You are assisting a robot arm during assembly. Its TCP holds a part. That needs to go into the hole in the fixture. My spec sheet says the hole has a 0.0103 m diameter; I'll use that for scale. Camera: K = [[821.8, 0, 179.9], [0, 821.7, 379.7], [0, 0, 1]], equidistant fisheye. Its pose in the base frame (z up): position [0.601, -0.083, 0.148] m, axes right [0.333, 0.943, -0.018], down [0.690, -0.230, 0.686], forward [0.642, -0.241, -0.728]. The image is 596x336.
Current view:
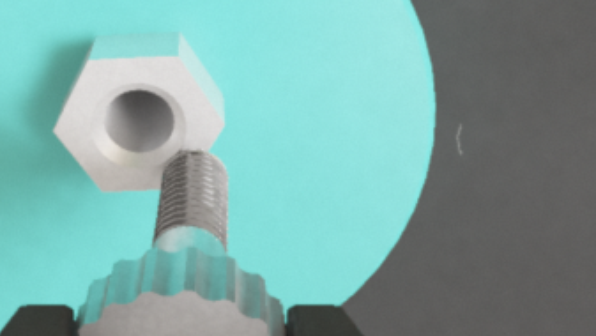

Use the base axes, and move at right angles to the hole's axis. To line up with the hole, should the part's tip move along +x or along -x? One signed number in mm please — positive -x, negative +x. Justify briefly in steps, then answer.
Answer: Move right ≈ -8.8 mm, along [0.40, 0.92, 0.00]
Move to the far side ≈ -7.5 mm, along [0.92, -0.40, 0.00]
x: -8.8 × 0.4 + -7.5 × 0.92 = -10.4 mm
Answer: 10.4
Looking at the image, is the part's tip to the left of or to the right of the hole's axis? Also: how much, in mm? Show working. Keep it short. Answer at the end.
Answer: Tip at [195, 176], hole at [138, 126]
Gap along the axis ≈ 0.3 mm
Pushed straight in, it lands at [195, 175]
Its miss has a component of 60.3 px right
Scale that way ≈ 6.88 px/mm
Offset = 60.3 / 6.88 = 8.8 mm
Answer: 8.8 mm right
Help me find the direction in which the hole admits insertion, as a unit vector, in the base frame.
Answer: [0.00, 0.00, -1.00]
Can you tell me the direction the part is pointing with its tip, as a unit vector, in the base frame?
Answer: [0.01, 0.04, -1.00]
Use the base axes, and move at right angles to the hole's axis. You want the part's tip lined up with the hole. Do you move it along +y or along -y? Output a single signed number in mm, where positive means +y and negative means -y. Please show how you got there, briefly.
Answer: Move right ≈ -8.8 mm, along [0.40, 0.92, 0.00]
Move to the far side ≈ -7.5 mm, along [0.92, -0.40, 0.00]
y: -8.8 × 0.92 + -7.5 × -0.4 = -5.1 mm
Answer: -5.1
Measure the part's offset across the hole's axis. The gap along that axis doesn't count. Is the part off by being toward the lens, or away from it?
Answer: Away from the lens, 7.5 mm.
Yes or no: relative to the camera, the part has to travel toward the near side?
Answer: Yes
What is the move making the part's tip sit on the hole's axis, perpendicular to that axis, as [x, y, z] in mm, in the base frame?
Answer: [-10.3, -5.1, 0.0]
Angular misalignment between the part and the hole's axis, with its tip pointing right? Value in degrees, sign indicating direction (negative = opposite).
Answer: 2
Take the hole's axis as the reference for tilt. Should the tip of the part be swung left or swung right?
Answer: It should be swung left.
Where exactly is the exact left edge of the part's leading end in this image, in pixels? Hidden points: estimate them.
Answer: [163, 173]
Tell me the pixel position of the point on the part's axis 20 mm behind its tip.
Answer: [188, 252]
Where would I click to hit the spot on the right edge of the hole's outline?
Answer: [174, 129]
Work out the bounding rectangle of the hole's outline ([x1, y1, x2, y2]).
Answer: [102, 94, 174, 158]
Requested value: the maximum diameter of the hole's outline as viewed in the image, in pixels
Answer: 72
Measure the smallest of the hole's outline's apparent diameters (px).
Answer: 63
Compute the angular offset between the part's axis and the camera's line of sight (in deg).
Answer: 29
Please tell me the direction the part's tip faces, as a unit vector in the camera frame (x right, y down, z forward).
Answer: [0.06, -0.69, 0.73]
